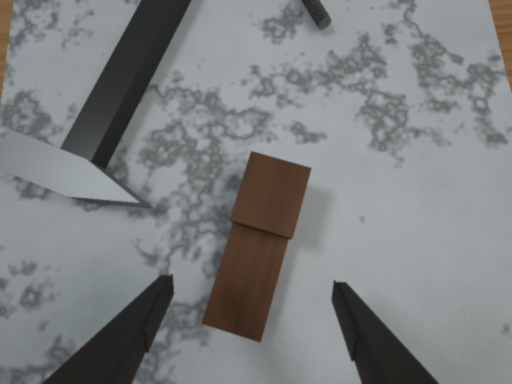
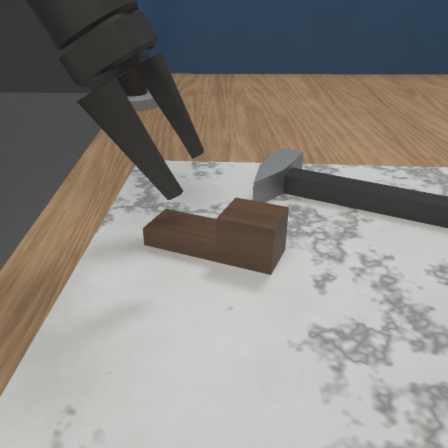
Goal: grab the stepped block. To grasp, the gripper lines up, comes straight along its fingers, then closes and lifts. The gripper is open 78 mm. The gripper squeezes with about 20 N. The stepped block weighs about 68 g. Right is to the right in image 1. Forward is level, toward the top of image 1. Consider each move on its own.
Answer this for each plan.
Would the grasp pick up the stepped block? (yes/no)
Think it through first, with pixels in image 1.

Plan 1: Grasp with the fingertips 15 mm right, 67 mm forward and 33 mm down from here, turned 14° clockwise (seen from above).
Open fingertips: (219, 155) and (336, 188)
Their height above the table: 32 mm
Way in: clear.
The fingers overlap it by 12 mm from their tips.
Width at the pads: 38 mm
Once gripped, the pads press on it head-on.
Weight: about 68 g
Center of mass: (261, 229)
The pads can hold that.
Answer: yes

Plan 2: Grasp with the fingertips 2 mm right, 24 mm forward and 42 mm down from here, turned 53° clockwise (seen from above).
Open fingertips: (224, 192) and (293, 292)
Their height above the table: 23 mm
Way in: clear.
The fingers overlap it by 18 mm from their tips.
They meet a corner or a slope.
That's too steep for friction to hold.
Answer: no

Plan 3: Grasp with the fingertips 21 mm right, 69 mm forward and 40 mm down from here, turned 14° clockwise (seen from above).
Open fingertips: (230, 156) and (342, 188)
Their height above the table: 25 mm
Way in: clear.
The fingers overlap it by 20 mm from their tips.
Width at the pads: 40 mm
Once gripped, the pads press on it head-on.
Weight: about 68 g
Center of mass: (261, 229)
The pads can hold that.
Answer: yes

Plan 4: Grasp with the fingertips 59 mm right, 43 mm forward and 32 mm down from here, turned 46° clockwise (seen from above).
Open fingertips: (305, 164) and (394, 256)
Their height above the table: 32 mm
Way in: a finger hits the stepped block at (294, 171).
Answer: no

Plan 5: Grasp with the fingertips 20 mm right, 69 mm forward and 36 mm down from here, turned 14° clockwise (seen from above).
Open fingertips: (227, 154) and (341, 186)
Their height above the table: 29 mm
Way in: clear.
The fingers overlap it by 16 mm from their tips.
Width at the pads: 39 mm
Once gripped, the pads press on it head-on.
Weight: about 68 g
Center of mass: (261, 229)
The pads can hold that.
Answer: yes
